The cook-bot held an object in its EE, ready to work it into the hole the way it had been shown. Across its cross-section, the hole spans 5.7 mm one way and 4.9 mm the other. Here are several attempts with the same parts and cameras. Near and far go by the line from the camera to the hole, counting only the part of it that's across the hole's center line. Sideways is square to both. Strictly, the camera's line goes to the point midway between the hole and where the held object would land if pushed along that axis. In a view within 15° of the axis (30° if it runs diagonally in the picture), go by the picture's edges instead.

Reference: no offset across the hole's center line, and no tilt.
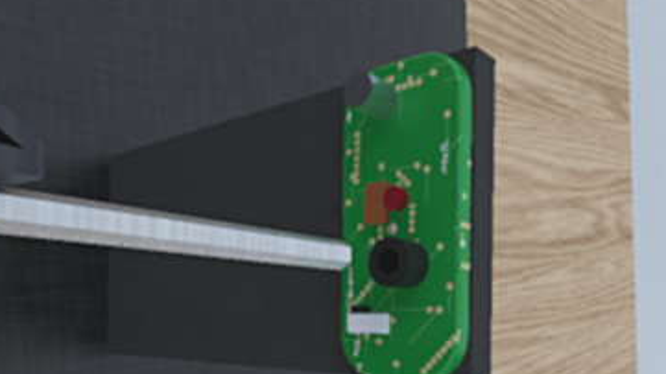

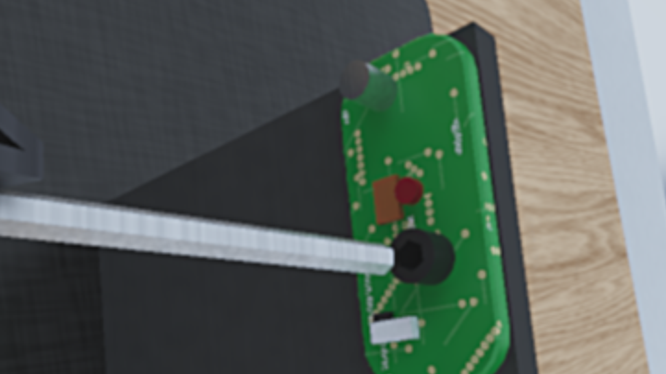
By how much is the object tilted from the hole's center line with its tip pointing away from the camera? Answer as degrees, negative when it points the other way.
-10
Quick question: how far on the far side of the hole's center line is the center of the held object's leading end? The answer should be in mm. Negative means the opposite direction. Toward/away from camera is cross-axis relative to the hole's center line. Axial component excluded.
-0.5
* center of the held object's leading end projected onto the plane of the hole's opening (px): (411, 263)

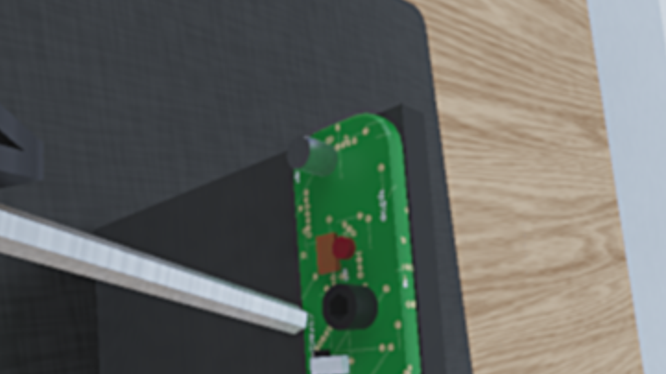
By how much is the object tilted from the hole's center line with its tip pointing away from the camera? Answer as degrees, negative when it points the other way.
11
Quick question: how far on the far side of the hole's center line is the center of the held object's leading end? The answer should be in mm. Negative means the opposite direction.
-3.7
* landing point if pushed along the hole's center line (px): (352, 320)

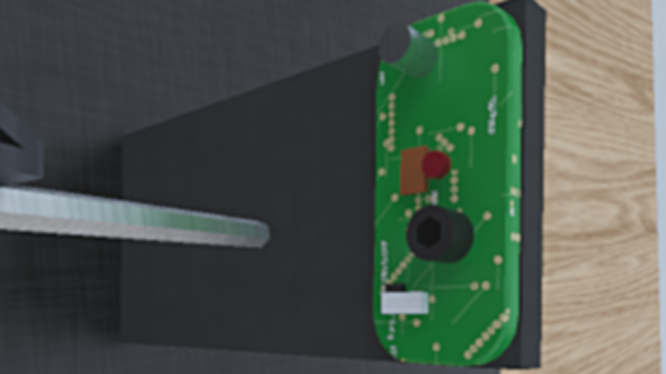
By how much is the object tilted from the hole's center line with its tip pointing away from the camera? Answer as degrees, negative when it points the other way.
20
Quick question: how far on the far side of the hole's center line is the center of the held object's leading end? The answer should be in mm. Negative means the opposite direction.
29.6
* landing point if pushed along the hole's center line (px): (304, 240)

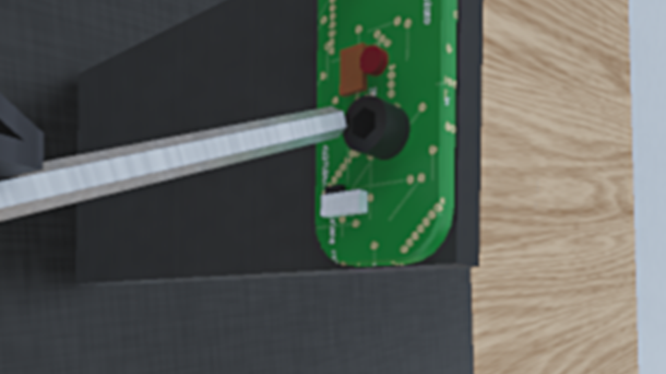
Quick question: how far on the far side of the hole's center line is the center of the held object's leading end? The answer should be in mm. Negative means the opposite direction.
2.4
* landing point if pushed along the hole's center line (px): (351, 127)

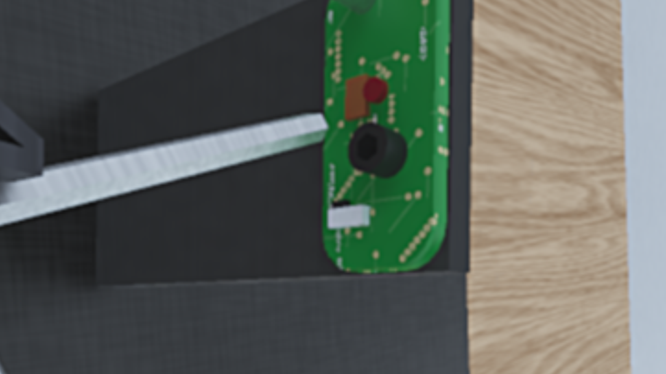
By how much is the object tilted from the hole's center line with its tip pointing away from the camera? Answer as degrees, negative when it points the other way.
12
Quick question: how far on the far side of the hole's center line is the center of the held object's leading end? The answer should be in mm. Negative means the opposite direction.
-1.2
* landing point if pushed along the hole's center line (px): (372, 146)

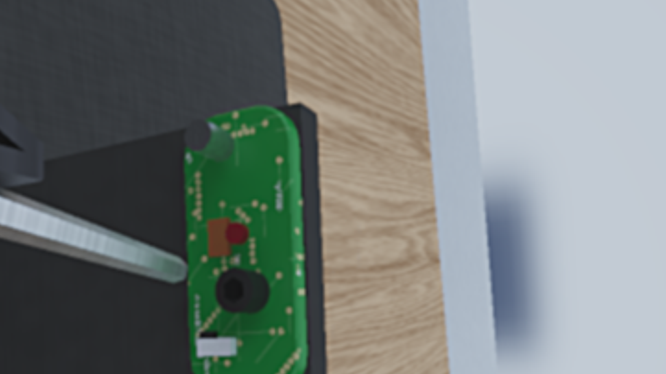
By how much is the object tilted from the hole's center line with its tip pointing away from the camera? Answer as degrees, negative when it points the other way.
21
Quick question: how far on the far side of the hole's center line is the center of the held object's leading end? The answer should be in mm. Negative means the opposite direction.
5.1
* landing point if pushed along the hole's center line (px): (215, 275)

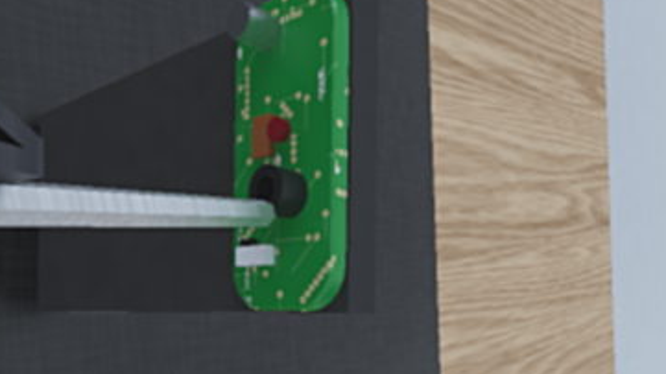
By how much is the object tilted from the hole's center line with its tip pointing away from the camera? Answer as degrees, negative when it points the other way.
19
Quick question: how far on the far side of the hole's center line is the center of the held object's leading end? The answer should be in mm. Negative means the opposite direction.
-2.8
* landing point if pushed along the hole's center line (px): (270, 214)
